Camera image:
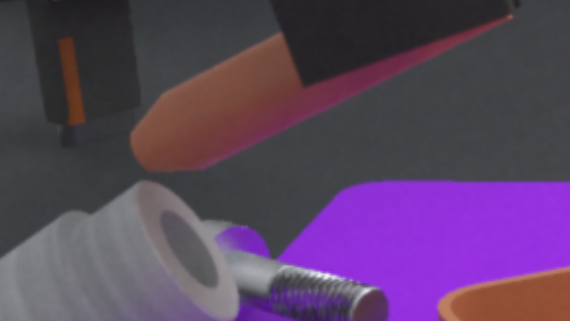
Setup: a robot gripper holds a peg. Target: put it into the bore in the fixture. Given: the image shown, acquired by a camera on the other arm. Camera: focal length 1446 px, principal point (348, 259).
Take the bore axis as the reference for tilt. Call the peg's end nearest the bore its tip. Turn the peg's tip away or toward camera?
toward
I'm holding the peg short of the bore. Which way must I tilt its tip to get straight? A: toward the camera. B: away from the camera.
A
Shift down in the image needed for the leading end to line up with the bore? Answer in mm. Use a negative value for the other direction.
12.6
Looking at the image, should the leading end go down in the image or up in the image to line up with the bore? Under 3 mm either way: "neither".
down
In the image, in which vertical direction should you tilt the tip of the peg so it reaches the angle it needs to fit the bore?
Down
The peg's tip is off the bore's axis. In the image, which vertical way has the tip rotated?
Up
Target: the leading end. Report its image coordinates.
(144, 151)
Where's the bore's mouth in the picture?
(190, 249)
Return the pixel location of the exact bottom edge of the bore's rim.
(216, 287)
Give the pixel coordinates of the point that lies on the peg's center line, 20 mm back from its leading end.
(285, 79)
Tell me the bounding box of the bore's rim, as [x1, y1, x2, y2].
[160, 209, 218, 288]
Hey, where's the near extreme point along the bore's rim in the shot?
(177, 259)
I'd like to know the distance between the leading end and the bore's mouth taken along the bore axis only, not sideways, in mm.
2.1 mm
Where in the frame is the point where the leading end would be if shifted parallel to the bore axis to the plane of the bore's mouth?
(130, 161)
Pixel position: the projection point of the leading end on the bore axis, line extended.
(204, 239)
